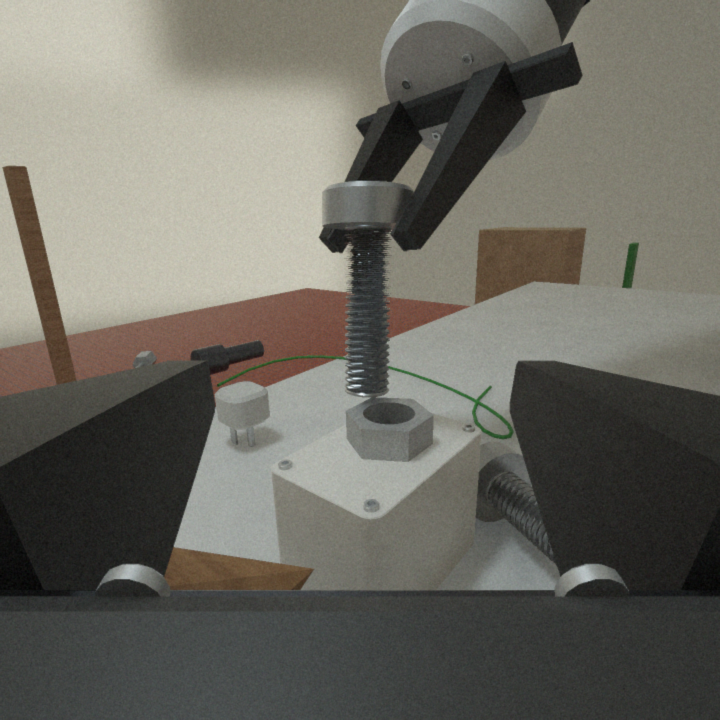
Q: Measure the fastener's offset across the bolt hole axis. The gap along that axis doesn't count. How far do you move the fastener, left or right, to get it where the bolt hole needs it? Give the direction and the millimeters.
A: 9.3 mm right
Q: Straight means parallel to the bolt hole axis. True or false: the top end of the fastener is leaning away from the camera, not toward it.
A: True
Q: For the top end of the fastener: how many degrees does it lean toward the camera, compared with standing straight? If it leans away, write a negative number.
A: -7°
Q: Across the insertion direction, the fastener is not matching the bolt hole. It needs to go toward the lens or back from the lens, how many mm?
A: Toward the lens, 17.3 mm.
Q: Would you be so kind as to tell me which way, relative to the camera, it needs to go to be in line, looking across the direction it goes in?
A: Toward the camera
